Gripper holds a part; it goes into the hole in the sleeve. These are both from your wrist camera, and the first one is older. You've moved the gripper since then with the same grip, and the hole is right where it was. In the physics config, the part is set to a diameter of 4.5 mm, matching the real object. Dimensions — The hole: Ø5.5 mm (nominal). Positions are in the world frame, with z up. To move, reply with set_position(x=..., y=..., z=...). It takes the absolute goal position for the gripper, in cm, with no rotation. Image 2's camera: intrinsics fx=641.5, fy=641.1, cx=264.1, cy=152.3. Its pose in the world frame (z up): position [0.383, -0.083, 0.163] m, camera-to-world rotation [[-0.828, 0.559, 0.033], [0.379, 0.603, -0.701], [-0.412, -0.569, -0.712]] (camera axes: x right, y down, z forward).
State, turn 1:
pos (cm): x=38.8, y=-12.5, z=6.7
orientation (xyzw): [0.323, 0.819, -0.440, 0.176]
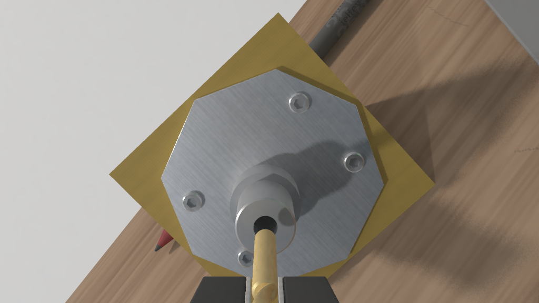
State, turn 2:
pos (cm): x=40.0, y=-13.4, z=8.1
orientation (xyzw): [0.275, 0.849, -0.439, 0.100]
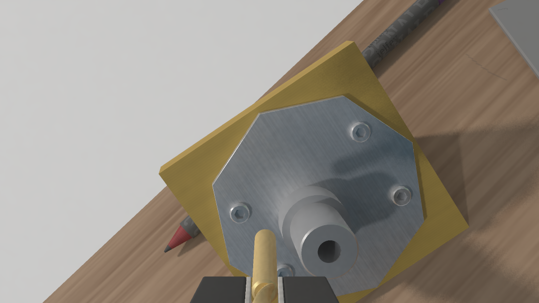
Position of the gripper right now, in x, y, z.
x=40.0, y=-13.4, z=8.1
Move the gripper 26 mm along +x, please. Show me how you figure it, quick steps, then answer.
Now at x=40.0, y=-13.4, z=8.1
Move by x=2.6, y=0.0, z=0.0
x: 40.0 + 2.6 = 42.6
y: -13.4 + 0.0 = -13.4
z: 8.1 + 0.0 = 8.1
Final answer: set_position(x=42.6, y=-13.4, z=8.1)
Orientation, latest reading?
[0.275, 0.849, -0.439, 0.100]
